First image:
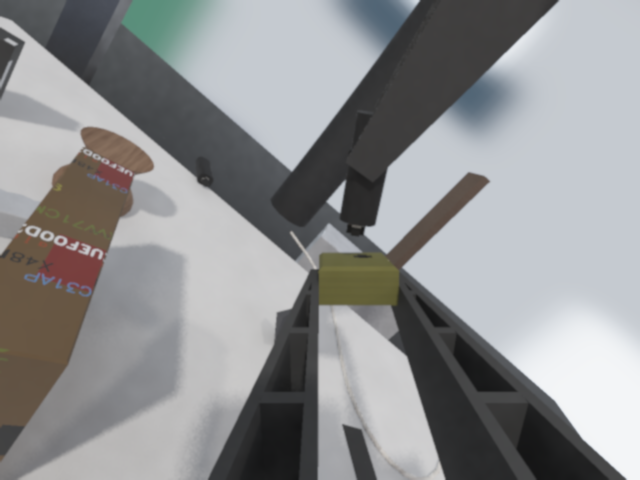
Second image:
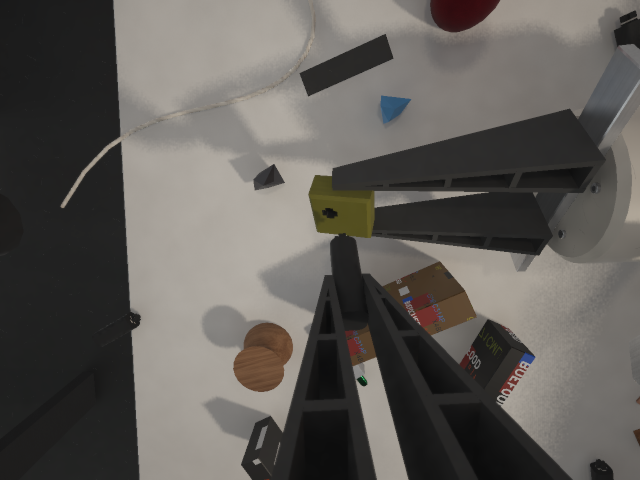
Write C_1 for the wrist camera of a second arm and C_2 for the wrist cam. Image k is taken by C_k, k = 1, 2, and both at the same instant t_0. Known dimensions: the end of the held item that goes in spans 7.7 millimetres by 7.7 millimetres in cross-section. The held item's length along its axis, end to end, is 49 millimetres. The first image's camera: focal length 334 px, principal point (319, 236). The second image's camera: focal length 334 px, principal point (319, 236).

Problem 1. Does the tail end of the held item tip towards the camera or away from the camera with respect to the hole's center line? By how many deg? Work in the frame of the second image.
Towards, 11.9°
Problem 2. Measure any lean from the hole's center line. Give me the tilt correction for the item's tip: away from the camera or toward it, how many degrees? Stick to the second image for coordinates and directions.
Toward the camera, 11.9°
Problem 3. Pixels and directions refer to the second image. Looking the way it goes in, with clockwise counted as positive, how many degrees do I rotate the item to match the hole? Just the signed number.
-6.4
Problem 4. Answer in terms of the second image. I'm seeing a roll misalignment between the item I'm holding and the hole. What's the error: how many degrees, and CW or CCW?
6.4° CW
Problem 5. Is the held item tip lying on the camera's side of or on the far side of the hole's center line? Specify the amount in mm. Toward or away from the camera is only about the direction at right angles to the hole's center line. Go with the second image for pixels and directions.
Far side, 2 mm
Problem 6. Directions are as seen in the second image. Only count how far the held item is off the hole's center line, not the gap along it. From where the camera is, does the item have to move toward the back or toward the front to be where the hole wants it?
front
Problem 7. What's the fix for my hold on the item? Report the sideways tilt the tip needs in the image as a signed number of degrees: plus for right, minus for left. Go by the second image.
14.6°
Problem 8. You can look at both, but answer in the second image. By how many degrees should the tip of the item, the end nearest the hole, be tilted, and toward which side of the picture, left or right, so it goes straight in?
14.6° to the right
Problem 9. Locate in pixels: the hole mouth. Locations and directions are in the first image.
(362, 256)
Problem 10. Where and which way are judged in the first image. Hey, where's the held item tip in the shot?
(355, 232)
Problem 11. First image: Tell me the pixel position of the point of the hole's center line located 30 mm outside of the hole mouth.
(363, 190)
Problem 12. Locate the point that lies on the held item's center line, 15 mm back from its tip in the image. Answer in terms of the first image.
(361, 200)
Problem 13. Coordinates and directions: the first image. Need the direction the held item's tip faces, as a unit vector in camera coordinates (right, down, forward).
[-0.13, 0.89, 0.43]
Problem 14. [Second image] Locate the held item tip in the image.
(341, 238)
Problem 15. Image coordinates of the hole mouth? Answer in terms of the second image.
(329, 213)
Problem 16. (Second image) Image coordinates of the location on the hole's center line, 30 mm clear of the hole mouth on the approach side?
(316, 260)
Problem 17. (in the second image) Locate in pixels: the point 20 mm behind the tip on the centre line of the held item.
(345, 268)
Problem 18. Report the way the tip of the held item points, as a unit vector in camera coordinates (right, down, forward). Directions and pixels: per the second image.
[-0.04, -0.71, 0.70]
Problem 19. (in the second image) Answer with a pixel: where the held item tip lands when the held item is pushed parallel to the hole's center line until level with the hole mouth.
(346, 220)
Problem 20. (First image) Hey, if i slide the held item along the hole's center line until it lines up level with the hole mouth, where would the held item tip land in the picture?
(354, 260)
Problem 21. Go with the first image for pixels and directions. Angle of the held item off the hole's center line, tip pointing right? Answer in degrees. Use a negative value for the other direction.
-9.4
